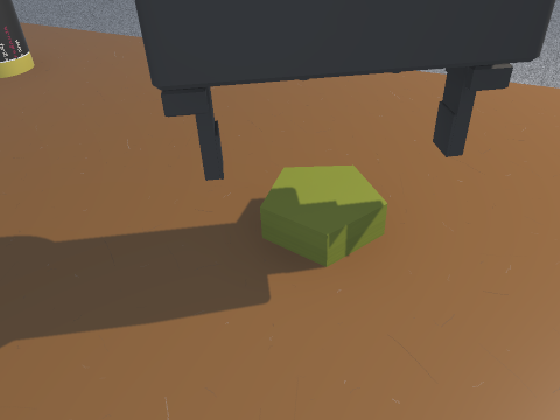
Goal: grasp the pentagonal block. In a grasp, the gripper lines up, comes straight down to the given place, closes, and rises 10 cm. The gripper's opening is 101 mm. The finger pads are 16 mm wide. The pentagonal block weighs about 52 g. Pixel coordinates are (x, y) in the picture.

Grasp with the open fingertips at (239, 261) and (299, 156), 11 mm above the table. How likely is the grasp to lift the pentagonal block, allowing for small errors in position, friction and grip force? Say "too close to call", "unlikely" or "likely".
likely
